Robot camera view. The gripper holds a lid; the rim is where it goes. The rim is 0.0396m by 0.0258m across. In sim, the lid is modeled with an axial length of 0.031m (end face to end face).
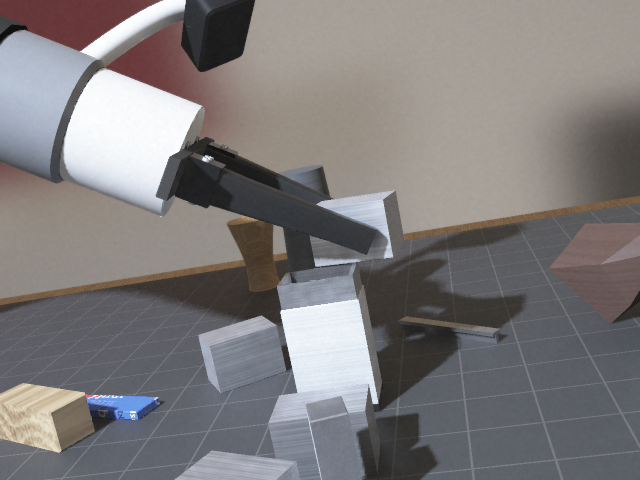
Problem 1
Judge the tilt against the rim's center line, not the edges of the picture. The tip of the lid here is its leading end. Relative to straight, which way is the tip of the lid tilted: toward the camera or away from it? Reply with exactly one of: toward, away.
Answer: toward
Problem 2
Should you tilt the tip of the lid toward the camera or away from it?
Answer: away
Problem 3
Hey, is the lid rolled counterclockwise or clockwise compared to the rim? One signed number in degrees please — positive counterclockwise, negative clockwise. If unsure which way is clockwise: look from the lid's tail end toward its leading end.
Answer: -10
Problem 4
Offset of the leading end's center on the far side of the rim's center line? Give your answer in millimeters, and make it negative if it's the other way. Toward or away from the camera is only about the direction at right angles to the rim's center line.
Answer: +19
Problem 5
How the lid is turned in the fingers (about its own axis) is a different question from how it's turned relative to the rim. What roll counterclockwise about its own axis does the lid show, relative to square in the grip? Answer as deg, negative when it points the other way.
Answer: -19
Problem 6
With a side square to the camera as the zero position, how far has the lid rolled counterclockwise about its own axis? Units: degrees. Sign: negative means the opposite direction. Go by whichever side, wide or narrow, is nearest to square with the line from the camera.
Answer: -17
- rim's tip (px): (318, 273)
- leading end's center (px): (361, 255)
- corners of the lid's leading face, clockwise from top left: (315, 267), (331, 253), (405, 244), (393, 257)
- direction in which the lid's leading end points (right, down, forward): [0.19, 0.97, 0.17]
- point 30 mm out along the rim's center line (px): (306, 218)
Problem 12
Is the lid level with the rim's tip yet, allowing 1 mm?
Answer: yes
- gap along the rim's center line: 1 mm
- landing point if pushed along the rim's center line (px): (361, 257)
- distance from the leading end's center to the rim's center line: 31 mm
